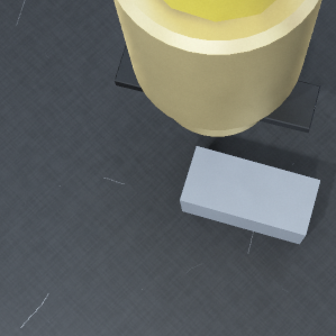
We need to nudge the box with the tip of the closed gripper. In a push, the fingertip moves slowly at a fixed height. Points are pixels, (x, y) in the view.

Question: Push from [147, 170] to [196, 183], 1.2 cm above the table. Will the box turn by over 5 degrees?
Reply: No.

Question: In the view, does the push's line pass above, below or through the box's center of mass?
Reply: Through it

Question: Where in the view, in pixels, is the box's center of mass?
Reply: [249, 196]

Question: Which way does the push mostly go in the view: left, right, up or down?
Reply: right
